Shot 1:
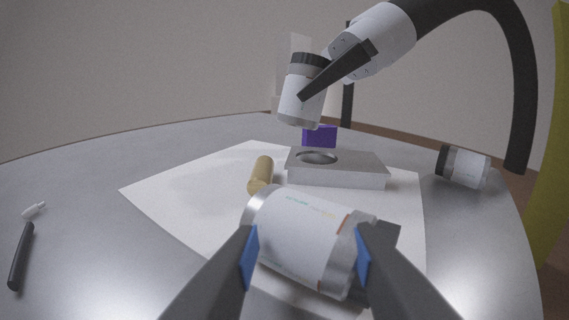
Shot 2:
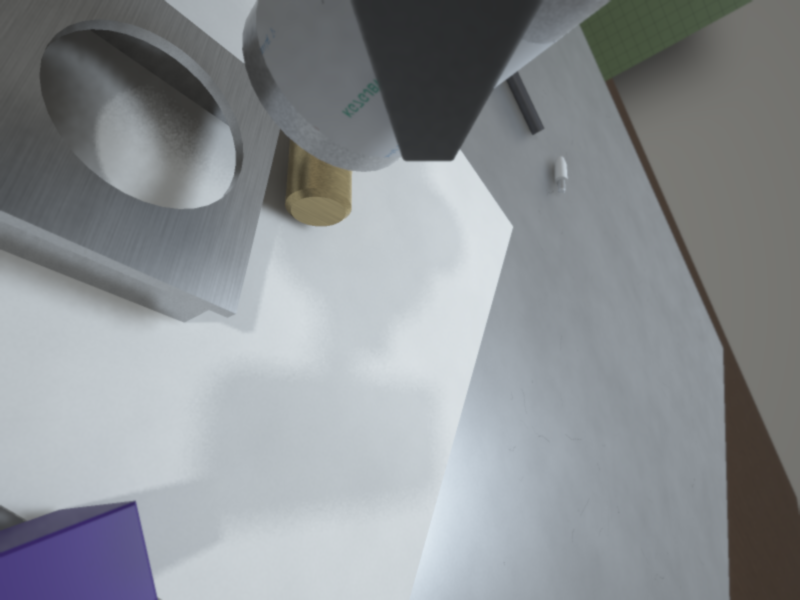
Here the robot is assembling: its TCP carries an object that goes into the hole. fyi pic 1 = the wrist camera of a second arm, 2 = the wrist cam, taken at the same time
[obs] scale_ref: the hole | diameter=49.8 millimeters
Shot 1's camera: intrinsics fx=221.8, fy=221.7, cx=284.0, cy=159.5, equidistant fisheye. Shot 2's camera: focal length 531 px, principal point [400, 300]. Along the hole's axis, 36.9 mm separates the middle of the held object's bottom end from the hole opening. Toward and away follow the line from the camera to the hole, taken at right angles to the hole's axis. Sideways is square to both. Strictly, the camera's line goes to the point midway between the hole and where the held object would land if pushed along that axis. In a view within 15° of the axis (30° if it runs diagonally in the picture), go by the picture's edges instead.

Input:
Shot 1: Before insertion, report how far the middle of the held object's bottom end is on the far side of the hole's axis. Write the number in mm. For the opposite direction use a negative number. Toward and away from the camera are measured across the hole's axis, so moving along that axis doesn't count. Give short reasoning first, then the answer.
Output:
Shot 1: bottom at [296, 125], hole at [316, 157]
Shot 2: bottom at [333, 85], hole at [155, 115]
Let g be the gap along the axis, d the offset away from shot 1's camera, and s the offset to the right in shot 1
s ≈ -25.3 mm
In shot 1 it looks 32.8 mm out along the axis: 0.95 g + 0.31 d + 0.02 s = 32.8
In shot 2 it looks 33.9 mm out along the axis: 0.68 g - 0.71 d - 0.19 s = 33.9
Solving: g = 36.9 mm, d = -5.6 mm
Answer: -5.6
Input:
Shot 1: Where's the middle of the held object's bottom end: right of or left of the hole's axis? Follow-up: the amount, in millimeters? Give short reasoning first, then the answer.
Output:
Bottom at [296, 125], hole at [316, 157]
Gap along the axis ≈ 36.9 mm
Pushed straight in, it lands at [294, 157]
Its miss has a component of 21.9 px left
Scale that way ≈ 0.87 px/mm
Offset = 21.9 / 0.87 = 25.2 mm
Answer: Left, 25.2 mm
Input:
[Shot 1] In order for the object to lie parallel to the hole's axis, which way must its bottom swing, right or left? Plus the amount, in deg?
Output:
Right, 10 degrees
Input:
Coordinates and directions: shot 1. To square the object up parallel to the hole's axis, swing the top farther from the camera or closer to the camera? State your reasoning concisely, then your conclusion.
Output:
If it were straight, the object would be seen about 79° from end-on
It's seen about 85° from end-on
Its top leans 85 - 79 = 6° farther from the camera, so its bottom points closer to the camera
Answer: Closer
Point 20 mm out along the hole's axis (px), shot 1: [318, 140]
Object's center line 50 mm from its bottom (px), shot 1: [307, 81]
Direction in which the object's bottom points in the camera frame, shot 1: [-0.23, 0.94, 0.24]
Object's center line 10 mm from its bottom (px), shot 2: [355, 60]
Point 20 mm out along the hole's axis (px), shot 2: [196, 71]
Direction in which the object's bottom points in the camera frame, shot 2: [-0.60, 0.25, 0.76]
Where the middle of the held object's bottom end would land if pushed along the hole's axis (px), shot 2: [246, 153]
